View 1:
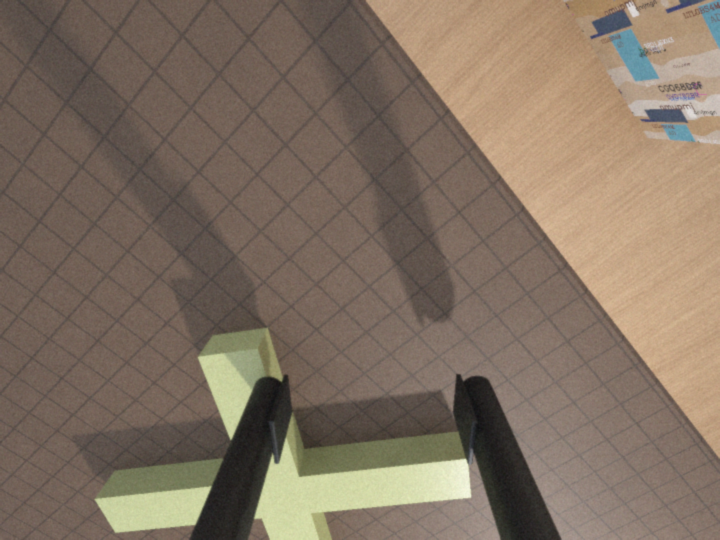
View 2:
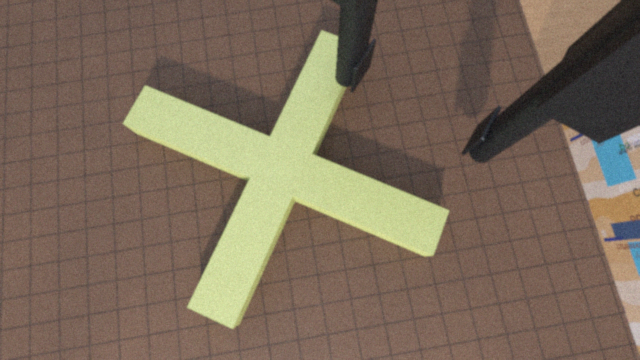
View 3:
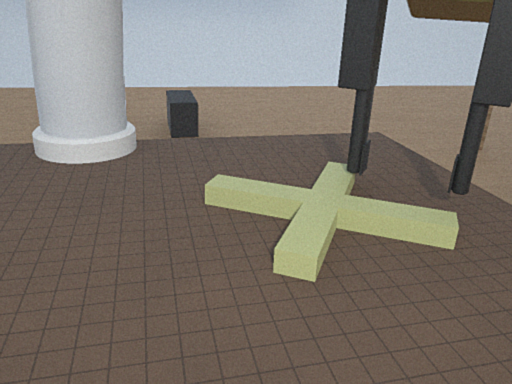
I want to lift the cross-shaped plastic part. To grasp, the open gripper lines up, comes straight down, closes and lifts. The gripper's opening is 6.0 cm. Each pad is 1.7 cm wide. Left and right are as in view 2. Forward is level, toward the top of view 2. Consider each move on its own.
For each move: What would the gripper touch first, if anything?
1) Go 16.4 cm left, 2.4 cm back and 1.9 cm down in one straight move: The cross-shaped plastic part
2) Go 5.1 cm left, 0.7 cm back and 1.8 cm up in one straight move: Nothing
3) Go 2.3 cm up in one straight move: Nothing
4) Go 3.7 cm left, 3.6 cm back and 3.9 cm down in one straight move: The cross-shaped plastic part
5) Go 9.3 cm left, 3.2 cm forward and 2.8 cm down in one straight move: The cross-shaped plastic part
